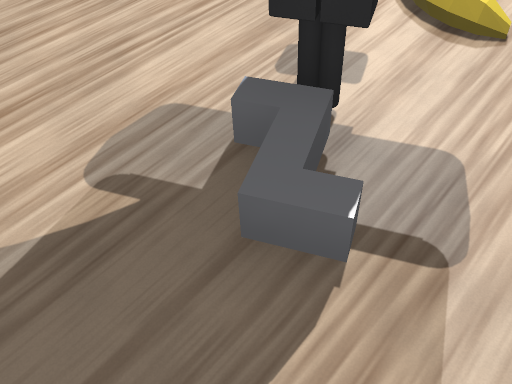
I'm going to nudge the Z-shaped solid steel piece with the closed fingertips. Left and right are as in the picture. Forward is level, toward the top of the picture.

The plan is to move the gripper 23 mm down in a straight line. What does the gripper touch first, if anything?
The table
